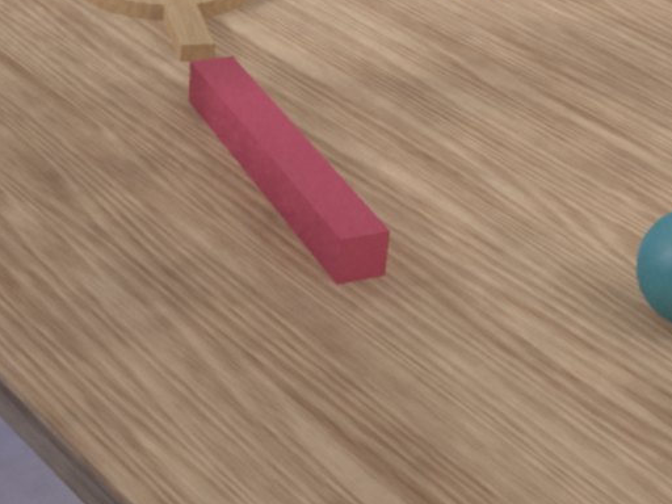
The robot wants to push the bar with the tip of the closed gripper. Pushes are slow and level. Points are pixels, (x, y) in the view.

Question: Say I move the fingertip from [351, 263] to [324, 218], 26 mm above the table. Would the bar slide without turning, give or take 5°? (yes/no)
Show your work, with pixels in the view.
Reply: In the view, it goes mostly up.
The center of mass is at [279, 160]. Projected to the push's height, it's at [281, 146].
The push's line passes through the center of mass.
Pushing up, through the center of mass, slides it with almost no turn.
Answer: yes
